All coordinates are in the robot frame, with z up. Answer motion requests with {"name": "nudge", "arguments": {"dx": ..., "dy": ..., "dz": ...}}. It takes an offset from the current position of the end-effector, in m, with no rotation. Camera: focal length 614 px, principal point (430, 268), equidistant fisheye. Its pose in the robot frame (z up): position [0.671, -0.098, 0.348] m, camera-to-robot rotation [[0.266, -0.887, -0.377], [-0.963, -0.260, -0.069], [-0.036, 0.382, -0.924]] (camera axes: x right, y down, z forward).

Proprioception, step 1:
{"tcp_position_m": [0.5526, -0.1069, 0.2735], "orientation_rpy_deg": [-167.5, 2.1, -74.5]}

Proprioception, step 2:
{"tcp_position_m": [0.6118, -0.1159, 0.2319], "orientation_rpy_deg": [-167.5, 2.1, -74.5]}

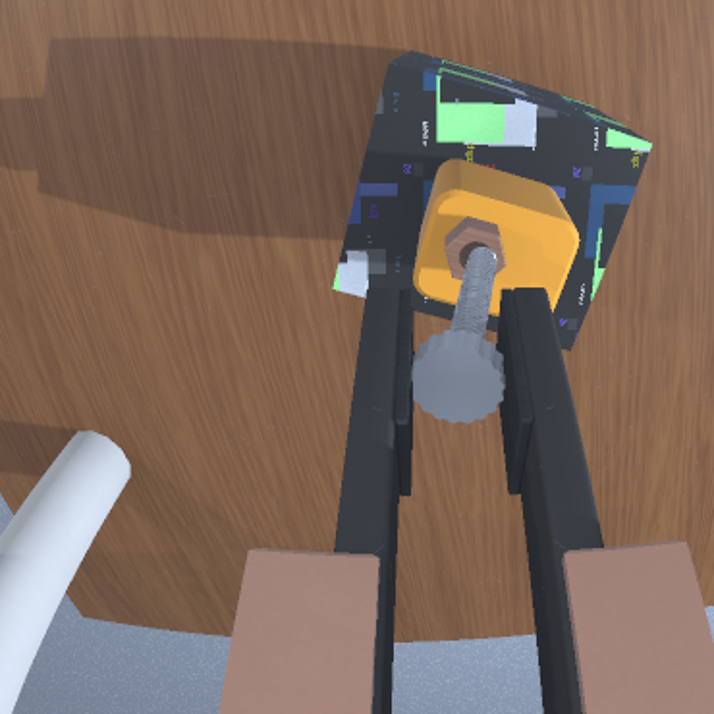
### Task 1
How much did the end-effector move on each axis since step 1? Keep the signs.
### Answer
[0.0592, -0.0090, -0.0416]

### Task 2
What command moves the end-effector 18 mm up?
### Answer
{"name": "nudge", "arguments": {"dx": 0.0000, "dy": 0.0000, "dz": 0.0180}}
